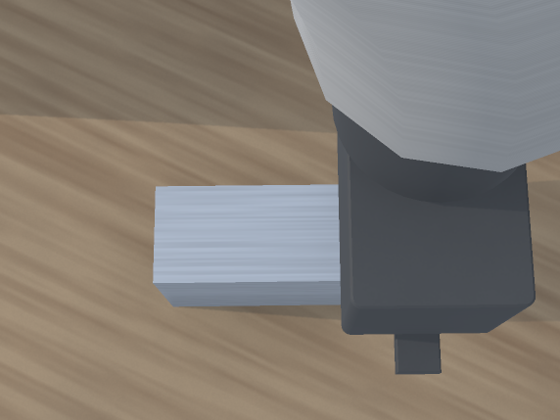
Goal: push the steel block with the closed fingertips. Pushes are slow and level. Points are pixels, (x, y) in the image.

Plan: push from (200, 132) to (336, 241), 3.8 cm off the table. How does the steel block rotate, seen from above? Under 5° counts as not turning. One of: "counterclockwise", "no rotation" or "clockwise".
clockwise

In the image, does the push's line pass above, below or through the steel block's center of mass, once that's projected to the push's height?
Above it

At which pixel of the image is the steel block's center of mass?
(257, 249)

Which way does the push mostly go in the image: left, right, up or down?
right
